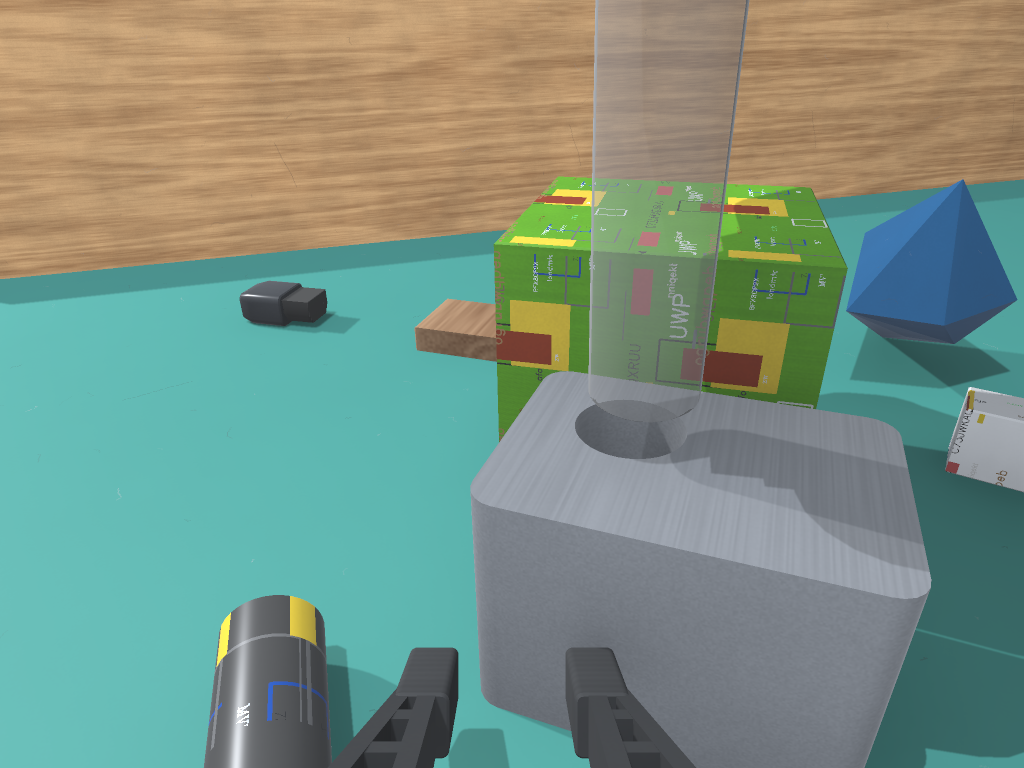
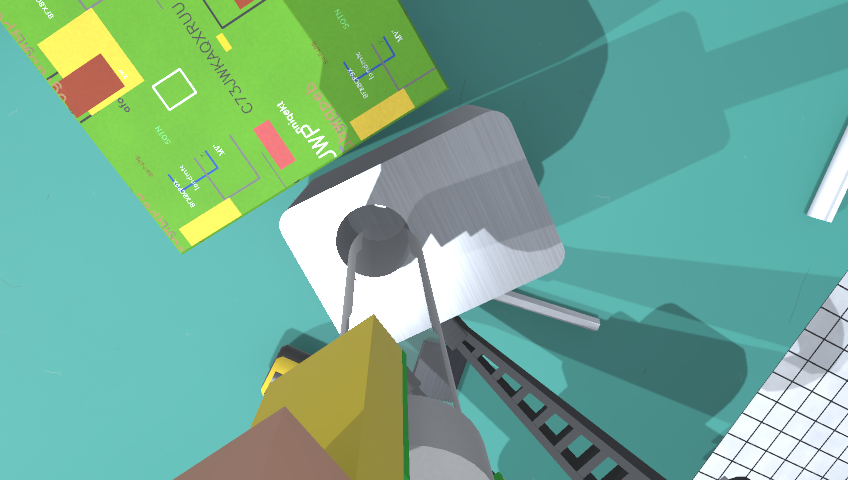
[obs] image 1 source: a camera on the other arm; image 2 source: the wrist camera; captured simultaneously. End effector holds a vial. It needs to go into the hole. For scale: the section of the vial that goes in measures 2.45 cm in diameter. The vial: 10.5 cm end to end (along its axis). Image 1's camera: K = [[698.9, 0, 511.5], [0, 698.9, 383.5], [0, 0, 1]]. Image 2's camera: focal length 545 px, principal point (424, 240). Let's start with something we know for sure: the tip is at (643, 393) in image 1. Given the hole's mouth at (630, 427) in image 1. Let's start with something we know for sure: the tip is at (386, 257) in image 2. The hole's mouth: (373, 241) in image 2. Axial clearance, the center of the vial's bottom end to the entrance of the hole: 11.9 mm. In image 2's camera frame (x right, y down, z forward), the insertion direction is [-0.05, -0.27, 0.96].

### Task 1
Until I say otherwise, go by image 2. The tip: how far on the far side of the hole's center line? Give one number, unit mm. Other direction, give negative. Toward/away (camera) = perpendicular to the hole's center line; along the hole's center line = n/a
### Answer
+1.7
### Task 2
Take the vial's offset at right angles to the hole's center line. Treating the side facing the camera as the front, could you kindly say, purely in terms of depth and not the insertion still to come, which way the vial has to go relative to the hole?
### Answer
Toward the front
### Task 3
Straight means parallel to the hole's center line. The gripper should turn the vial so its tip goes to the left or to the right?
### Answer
So the tip goes to the right.
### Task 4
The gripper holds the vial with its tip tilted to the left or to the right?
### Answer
The tip is tilted to the left.
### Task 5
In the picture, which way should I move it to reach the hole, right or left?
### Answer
left
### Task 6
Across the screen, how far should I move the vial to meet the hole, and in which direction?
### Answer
4.5 mm to the left
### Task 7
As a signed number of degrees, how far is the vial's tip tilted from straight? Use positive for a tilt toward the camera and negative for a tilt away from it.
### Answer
+4°
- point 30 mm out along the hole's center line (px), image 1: (639, 309)
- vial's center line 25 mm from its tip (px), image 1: (650, 290)
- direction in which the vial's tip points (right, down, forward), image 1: [0.04, 0.84, 0.54]
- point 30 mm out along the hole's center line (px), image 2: (370, 269)
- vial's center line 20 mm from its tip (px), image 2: (387, 283)
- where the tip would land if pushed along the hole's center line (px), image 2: (386, 247)
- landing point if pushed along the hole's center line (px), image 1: (639, 437)
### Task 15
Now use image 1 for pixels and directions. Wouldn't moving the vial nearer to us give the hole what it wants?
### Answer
No
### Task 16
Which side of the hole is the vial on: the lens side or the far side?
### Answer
the lens side
